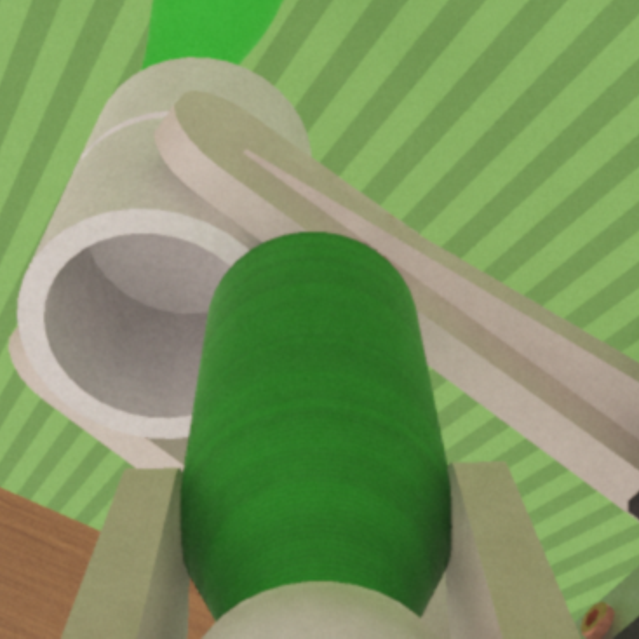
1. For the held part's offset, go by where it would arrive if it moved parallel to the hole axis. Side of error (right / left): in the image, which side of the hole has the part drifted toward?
Right

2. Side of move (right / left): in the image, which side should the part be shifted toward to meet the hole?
Left

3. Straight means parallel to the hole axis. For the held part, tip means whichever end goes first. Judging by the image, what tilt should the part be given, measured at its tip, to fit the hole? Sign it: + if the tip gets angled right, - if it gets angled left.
2°

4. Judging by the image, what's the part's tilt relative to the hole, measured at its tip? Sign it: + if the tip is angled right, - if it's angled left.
-2°

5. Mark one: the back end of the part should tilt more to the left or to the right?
left

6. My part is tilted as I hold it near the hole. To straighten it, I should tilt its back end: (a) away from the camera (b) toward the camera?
a

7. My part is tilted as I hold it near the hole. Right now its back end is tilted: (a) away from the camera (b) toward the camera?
b

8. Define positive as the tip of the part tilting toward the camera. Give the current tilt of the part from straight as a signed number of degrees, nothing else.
-10

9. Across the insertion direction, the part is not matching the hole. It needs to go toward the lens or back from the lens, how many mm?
Back from the lens, 5 mm.

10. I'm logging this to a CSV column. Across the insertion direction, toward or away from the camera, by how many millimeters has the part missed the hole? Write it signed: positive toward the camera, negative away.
5

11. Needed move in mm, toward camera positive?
-5 mm
